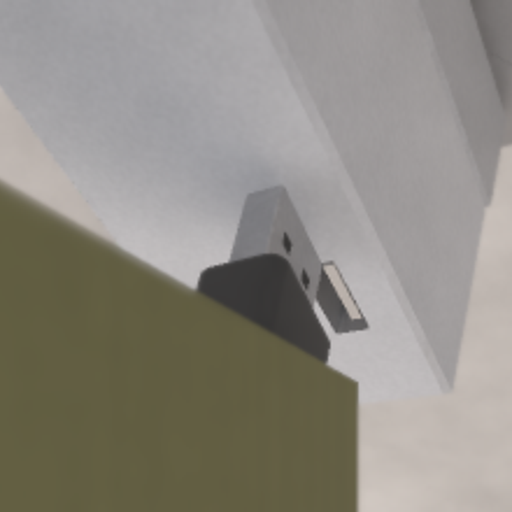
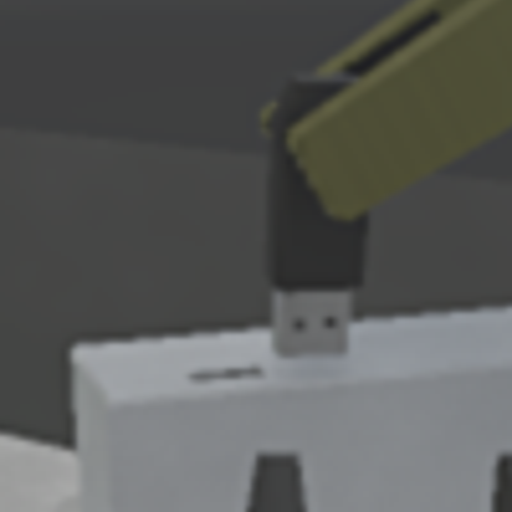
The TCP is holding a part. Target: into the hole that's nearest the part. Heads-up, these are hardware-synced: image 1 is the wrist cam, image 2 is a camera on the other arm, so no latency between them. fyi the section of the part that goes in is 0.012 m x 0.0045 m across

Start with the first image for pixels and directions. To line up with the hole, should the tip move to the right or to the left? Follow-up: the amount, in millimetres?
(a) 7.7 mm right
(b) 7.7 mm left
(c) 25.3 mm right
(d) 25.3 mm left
a

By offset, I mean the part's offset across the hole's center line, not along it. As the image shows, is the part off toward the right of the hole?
No

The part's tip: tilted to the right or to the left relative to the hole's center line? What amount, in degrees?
Left, 2.5°

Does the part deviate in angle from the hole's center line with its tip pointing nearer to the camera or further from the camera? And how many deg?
Further, 3.6°

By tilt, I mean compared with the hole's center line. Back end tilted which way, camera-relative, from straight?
Toward the camera.

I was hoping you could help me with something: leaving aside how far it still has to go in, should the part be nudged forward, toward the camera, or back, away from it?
back

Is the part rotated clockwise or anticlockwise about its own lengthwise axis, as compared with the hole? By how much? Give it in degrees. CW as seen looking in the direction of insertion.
Clockwise, 1.8°
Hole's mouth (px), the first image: (335, 299)
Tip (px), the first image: (285, 230)
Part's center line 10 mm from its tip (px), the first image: (270, 295)
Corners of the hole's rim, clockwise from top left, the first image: (297, 267), (333, 260), (370, 328), (336, 334)
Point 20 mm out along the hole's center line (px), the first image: (301, 430)
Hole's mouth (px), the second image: (226, 374)
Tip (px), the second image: (309, 352)
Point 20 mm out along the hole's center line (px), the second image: (224, 255)
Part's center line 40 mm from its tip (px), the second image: (322, 110)
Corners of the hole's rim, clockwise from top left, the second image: (186, 373), (258, 366), (266, 375), (193, 381)
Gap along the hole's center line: 2.6 mm
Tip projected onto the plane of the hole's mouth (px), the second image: (309, 367)
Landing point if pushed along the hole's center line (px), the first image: (290, 213)
